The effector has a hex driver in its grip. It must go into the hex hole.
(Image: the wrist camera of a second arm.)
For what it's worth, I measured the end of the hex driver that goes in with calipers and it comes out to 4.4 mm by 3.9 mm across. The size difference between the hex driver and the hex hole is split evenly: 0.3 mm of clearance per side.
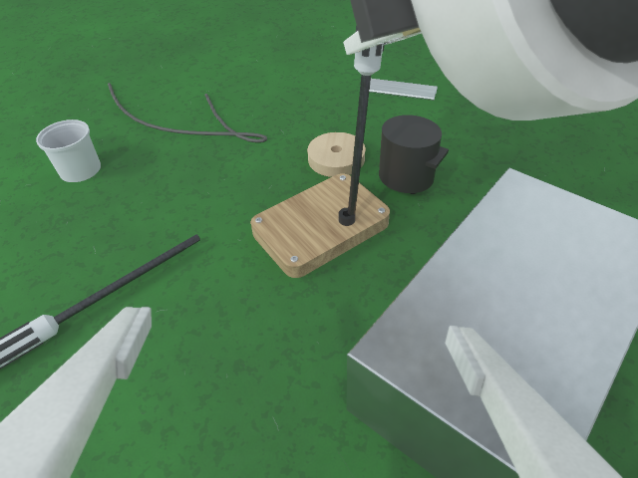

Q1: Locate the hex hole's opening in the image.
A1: [346, 213]

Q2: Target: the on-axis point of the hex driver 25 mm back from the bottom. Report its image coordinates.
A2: [355, 178]

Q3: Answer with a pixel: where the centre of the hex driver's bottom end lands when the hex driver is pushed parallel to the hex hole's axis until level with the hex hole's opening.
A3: [351, 213]

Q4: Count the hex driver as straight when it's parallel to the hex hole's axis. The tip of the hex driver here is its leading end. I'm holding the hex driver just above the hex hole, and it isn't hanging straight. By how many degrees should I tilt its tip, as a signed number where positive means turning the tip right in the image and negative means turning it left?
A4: 4.0°

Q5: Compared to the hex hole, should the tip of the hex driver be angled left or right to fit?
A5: Right.

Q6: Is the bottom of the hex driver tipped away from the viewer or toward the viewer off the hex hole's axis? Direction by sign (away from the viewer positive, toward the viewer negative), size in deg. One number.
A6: -3.0

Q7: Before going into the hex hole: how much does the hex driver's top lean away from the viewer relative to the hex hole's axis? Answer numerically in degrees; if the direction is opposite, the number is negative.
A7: +3.0

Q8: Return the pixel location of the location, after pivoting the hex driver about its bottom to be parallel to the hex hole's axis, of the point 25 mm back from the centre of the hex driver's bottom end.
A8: [351, 179]

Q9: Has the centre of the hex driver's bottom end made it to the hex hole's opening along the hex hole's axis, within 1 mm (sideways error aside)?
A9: Yes

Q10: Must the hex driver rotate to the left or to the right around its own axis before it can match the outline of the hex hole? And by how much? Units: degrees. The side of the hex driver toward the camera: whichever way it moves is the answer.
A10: Unclear from this view: somewhere between 9.0° left and 34.0° right. I'd look again from closer, or from another side.

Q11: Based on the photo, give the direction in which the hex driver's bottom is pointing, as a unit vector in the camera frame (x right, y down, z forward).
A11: [-0.03, 0.71, 0.70]

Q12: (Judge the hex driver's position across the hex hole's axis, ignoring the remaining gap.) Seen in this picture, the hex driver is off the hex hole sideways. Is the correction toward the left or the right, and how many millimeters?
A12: Toward the left, 2.5 mm

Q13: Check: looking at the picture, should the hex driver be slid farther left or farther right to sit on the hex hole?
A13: Farther left

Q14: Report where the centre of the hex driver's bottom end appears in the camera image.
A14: [351, 213]

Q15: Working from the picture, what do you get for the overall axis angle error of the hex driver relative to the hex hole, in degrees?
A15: 5.0

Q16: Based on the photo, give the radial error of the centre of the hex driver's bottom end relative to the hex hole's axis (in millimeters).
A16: 2.5
